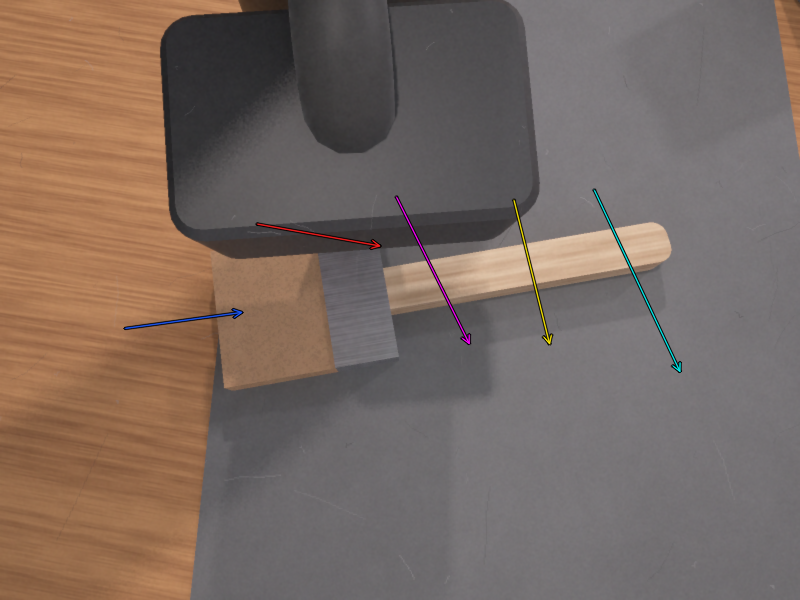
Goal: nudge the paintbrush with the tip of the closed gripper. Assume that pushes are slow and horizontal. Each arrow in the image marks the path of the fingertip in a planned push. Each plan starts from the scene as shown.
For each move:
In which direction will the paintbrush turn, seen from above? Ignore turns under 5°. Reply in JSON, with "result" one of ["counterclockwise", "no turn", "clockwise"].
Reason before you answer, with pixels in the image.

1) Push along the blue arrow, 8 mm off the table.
Center of mass: (388, 291)
Path: (125, 328) to (241, 312)
Looking along the push, its line passes 1 mm right of the center of mass.
That leaves almost no lever to turn it.
Answer: {"result": "no turn"}

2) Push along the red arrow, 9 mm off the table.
Center of mass: (388, 291)
Path: (257, 224) to (379, 245)
Looking along the push, its line passes 19 mm left of the center of mass.
The fingertip meets that side 69° from head-on, so it slides along it, and the force ends up near the center of mass.
Answer: {"result": "no turn"}
